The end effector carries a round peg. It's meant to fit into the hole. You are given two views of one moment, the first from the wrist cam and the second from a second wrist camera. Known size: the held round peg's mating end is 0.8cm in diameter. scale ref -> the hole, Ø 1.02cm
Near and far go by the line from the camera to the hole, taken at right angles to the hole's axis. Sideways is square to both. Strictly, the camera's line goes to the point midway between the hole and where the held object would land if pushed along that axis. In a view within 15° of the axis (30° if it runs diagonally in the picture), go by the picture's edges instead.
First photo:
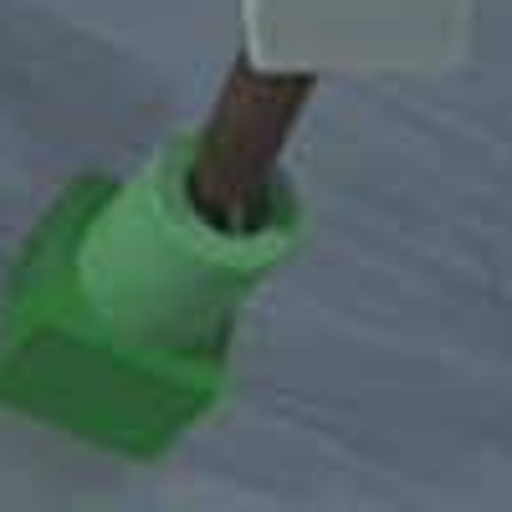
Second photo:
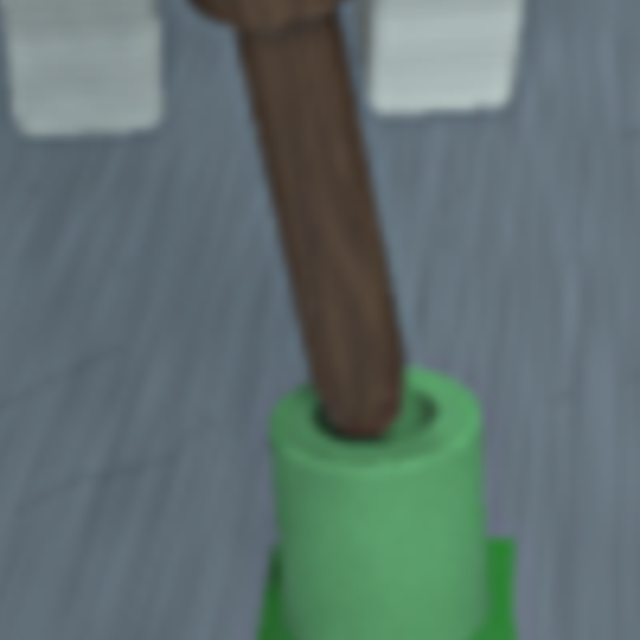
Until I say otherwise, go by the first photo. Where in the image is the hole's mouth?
(228, 195)

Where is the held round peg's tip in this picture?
(221, 183)

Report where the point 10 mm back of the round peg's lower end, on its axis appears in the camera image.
(251, 120)

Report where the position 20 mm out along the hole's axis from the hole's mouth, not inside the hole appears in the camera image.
(321, 92)

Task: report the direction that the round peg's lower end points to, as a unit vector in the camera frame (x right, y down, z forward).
[-0.34, 0.74, 0.58]

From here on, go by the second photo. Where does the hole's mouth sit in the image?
(374, 414)

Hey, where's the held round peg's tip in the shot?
(367, 414)

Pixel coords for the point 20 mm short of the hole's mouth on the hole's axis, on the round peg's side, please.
(360, 190)

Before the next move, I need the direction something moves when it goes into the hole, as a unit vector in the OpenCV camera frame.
[0.07, 0.95, 0.32]

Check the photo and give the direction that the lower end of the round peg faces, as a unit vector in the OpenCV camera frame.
[0.18, 0.86, 0.47]

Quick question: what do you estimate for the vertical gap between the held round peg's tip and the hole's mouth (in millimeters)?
1 mm

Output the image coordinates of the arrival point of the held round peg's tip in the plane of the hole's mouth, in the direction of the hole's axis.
(368, 421)

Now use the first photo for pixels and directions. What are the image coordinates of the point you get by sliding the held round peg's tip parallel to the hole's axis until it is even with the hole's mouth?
(218, 187)

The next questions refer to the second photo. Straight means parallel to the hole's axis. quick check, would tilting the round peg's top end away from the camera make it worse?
no

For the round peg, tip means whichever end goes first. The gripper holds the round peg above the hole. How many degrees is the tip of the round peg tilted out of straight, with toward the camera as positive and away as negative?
-9.8°

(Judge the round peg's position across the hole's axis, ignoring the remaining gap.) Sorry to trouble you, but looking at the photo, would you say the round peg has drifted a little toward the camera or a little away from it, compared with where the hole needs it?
toward

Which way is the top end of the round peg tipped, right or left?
It's tipped left.

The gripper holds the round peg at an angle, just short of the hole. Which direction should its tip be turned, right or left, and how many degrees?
Left, 6.2 degrees
